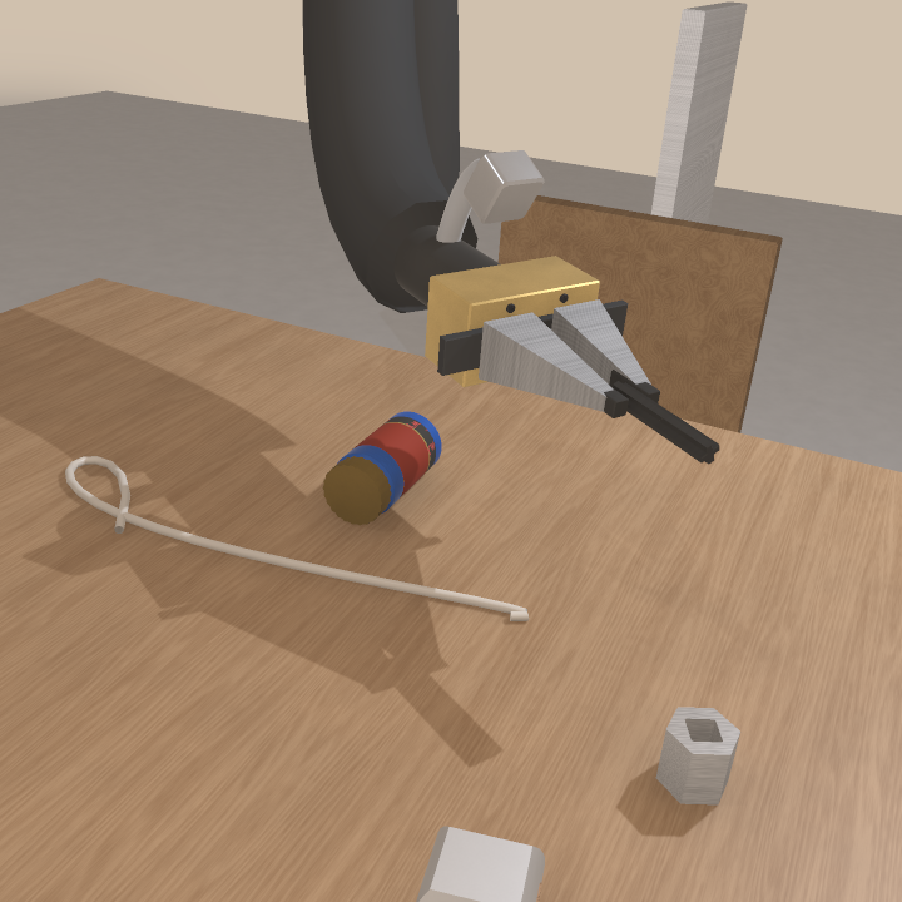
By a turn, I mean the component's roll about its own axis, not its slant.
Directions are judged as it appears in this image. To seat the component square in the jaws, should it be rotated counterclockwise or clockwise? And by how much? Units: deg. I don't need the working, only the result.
23.6° clockwise

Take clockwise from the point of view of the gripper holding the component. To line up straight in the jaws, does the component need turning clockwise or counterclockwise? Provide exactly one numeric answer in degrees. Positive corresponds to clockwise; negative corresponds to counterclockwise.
-23.6

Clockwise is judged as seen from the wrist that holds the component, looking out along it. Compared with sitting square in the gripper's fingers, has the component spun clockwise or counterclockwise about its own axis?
clockwise

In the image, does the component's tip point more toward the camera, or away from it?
toward

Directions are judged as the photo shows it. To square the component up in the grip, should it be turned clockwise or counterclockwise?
clockwise
